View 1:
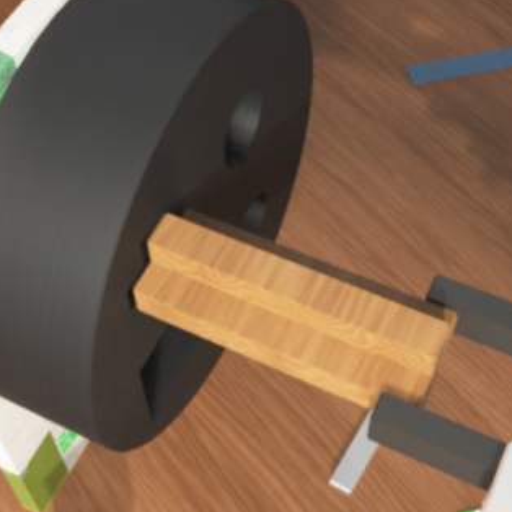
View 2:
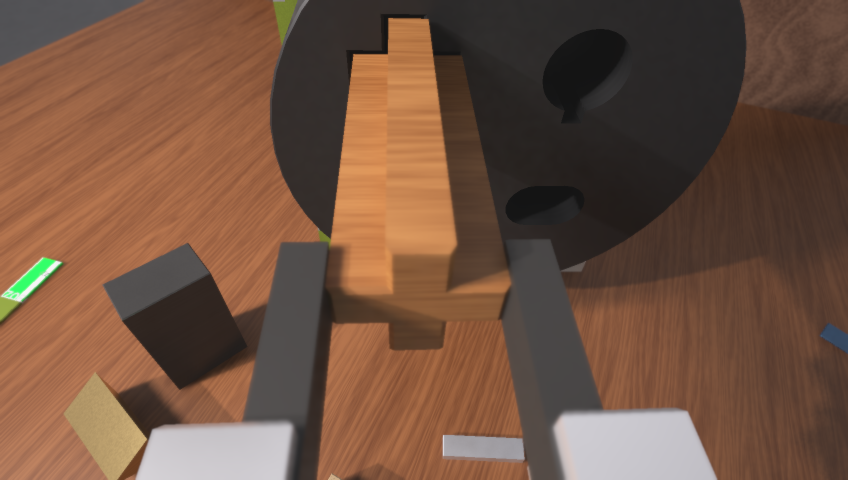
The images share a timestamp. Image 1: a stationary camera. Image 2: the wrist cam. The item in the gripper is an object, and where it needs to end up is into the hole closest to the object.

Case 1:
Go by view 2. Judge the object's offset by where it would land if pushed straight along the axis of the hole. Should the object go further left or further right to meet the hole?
left
